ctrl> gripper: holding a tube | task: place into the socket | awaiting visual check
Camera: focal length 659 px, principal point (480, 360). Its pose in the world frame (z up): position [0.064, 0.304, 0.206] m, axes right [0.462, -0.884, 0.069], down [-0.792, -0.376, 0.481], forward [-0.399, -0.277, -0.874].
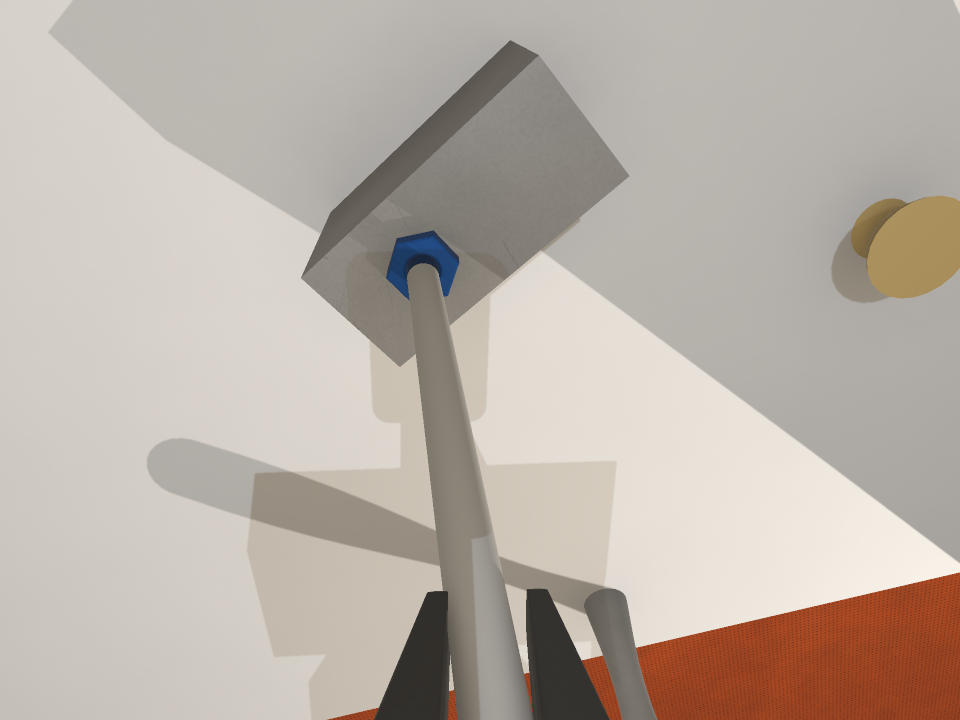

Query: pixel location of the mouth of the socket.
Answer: (422, 271)
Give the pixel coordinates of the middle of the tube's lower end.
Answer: (423, 278)
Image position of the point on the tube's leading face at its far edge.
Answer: (422, 292)
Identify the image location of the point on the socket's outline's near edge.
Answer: (422, 255)
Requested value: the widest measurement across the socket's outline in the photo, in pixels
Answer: 33
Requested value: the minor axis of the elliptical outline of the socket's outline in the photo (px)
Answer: 31
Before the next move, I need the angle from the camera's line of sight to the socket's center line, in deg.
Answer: 21.1
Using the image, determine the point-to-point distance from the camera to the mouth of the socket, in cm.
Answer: 15.7 cm
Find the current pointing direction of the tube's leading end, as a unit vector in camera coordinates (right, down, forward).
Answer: [-0.14, -0.52, 0.84]
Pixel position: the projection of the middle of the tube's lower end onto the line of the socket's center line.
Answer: (422, 275)
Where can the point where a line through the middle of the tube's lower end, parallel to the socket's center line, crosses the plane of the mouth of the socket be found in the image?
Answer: (423, 274)
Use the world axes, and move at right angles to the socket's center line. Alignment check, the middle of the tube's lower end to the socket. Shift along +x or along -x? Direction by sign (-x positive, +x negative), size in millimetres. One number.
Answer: -0.6
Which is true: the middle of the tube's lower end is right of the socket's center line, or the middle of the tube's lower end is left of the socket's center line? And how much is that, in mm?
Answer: 0.1 mm right
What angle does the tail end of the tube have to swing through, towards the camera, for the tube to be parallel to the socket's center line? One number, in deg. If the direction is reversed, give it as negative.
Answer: 2.8
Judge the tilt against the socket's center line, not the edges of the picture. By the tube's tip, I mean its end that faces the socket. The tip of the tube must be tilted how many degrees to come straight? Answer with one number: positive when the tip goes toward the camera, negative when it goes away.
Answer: -2.8°
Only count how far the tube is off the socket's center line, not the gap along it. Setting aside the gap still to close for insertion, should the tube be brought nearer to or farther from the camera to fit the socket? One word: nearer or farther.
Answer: nearer
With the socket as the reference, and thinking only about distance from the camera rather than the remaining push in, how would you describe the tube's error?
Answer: Further from the camera than the target
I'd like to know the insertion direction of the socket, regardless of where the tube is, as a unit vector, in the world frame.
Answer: [0.00, 0.00, -1.00]
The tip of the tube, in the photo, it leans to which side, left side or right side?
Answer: left
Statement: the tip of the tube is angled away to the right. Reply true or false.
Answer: false
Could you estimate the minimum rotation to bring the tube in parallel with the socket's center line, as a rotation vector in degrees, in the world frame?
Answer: [-5, 1, 0]
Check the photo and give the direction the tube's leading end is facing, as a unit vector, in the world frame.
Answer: [0.01, 0.09, -1.00]
